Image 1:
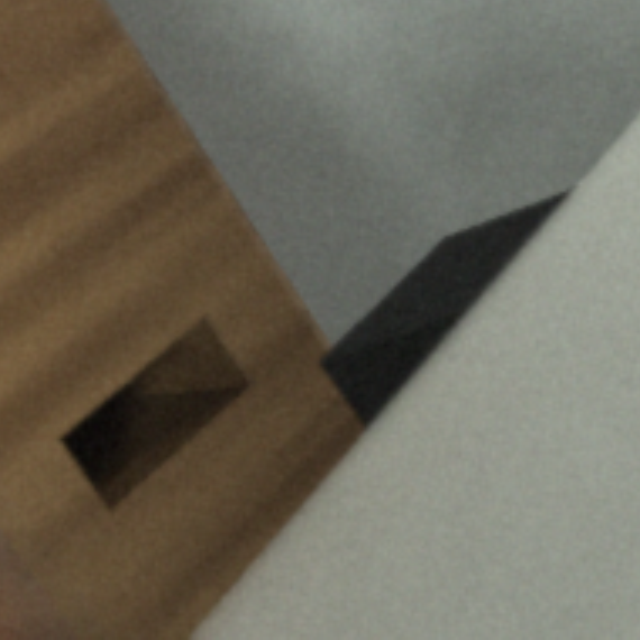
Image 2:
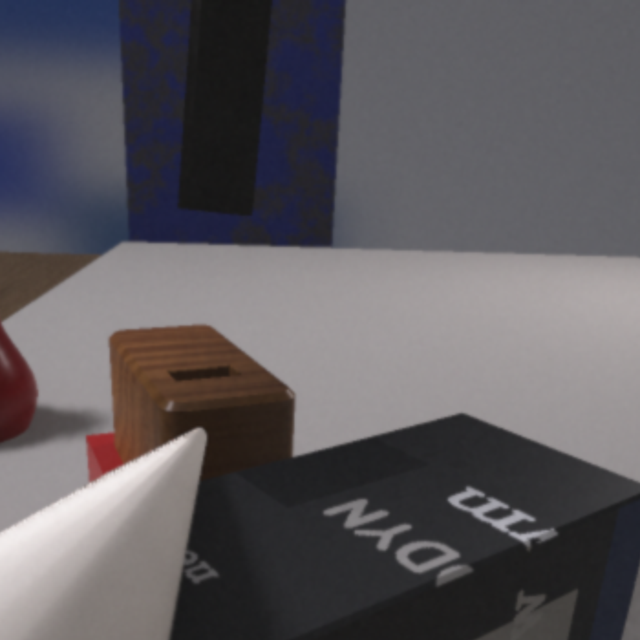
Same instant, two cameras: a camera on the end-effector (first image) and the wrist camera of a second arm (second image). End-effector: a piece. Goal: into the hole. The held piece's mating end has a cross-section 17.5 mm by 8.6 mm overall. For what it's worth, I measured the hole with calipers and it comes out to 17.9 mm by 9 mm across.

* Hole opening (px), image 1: (161, 411)
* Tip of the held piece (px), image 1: (409, 335)
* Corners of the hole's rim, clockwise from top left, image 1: (61, 439), (206, 317), (252, 385), (112, 511)
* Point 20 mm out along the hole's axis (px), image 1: (264, 403)
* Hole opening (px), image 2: (204, 372)
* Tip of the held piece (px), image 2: (214, 212)
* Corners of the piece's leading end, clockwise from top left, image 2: (177, 208), (186, 209), (252, 216), (240, 215)
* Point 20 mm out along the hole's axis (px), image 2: (203, 300)
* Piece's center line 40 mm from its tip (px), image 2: (228, 41)
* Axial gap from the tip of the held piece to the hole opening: 4.2 cm
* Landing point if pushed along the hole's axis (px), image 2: (215, 368)
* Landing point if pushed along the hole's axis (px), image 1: (177, 360)
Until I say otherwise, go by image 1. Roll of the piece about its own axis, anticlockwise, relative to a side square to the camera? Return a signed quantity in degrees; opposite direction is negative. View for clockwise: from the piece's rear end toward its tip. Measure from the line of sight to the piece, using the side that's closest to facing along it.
+24
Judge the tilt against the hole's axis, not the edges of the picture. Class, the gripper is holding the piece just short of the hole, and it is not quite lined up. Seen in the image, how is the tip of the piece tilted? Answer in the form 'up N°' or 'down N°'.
down 8°
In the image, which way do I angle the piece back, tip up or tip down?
Tip up
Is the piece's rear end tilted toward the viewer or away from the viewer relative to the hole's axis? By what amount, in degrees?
Away, 3°
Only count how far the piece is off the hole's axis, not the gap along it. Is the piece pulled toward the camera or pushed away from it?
pushed
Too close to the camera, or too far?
Too far.
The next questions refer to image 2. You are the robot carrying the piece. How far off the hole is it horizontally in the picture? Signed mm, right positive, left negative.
+3 mm
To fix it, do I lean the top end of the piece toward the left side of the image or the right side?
Left side
